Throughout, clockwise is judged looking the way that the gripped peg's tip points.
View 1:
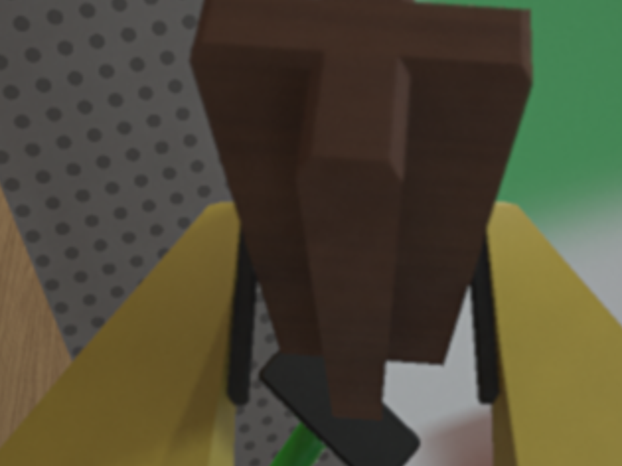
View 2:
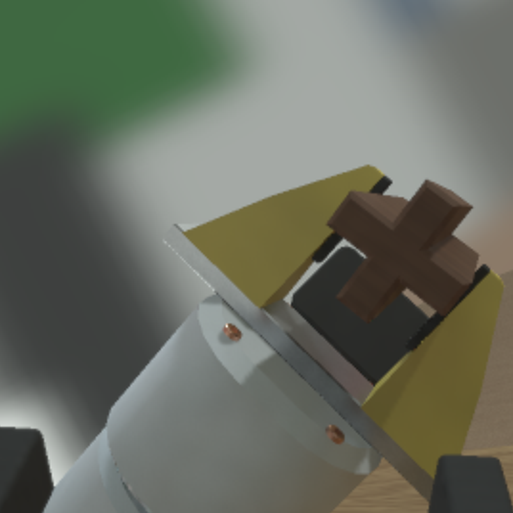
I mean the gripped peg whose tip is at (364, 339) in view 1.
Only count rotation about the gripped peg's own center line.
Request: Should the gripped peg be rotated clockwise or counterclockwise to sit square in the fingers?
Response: Counterclockwise
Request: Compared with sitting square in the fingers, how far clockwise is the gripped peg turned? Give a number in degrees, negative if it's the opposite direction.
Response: 4.7
